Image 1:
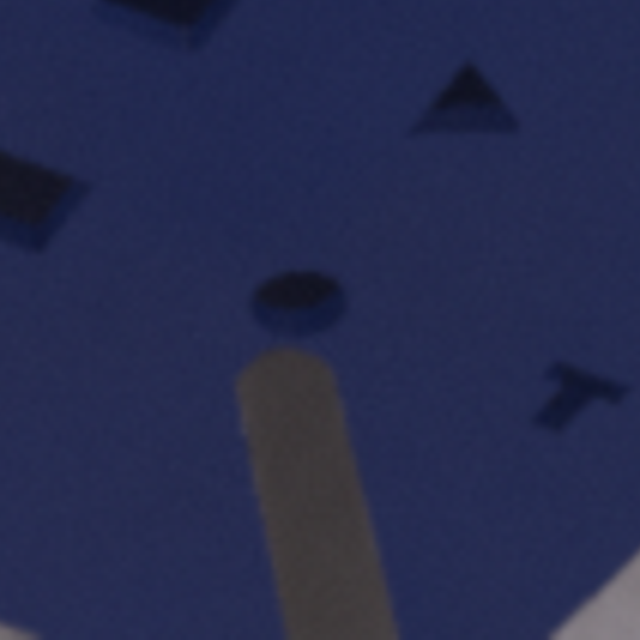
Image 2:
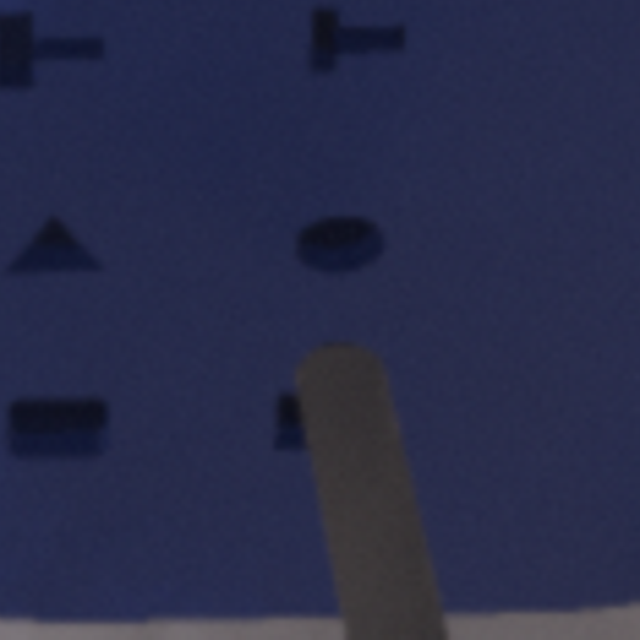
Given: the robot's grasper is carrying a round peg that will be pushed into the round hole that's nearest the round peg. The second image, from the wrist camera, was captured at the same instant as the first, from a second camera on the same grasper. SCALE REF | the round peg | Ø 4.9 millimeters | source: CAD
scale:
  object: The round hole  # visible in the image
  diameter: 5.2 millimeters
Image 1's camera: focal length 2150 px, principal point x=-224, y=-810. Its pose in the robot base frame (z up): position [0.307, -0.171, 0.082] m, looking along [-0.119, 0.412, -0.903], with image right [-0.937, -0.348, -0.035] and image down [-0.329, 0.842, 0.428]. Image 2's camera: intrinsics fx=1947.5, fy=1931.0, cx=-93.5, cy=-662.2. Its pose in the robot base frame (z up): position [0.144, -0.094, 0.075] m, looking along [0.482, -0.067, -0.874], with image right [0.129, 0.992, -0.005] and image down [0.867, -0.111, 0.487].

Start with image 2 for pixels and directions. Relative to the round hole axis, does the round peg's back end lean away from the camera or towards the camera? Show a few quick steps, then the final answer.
Tip at x=337, y=359
10 mm back along its center line: x=375, y=537
If it were straight, that would be at x=373, y=542
The difference has a component of 4.4 px towards the camera
At about 10.99 px/mm, that's 4.4 / 10.99 = 0.4 mm
Its back end leans asin(0.4 / 10) = 2° that way, so its tip points away from the camera
So: Towards

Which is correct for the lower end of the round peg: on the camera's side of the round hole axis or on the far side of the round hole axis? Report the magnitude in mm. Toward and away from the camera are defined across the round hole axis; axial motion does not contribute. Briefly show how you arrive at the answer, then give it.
Image 2: tip at x=337, y=359, round hole at x=339, y=244
Image 1: tip at x=281, y=366, round hole at x=299, y=304
Let g be the gap along the axis, d the offset away from image 2's camera, and s the offset to the right in image 2
s ≈ -1.4 mm
In image 2 it looks 5.7 mm out along the axis: 0.82 g + 0.57 d = 5.7
In image 1 it looks -1.5 mm across the axis (right is positive): -0.88 d - 0.47 s = -1.5
Solving: g = 5.2 mm, d = 2.5 mm
So: Far side, 2.5 mm

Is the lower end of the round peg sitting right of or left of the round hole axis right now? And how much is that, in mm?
Left, 1.4 mm
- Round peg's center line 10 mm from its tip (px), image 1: x=326, y=566
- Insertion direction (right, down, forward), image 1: [0.04, -0.43, 0.90]
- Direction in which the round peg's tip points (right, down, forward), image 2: [0.00, -0.45, 0.89]
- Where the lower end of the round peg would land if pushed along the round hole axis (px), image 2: x=320, y=275
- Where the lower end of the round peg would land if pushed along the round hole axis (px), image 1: x=264, y=277

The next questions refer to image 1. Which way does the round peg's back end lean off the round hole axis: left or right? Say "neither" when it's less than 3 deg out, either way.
neither
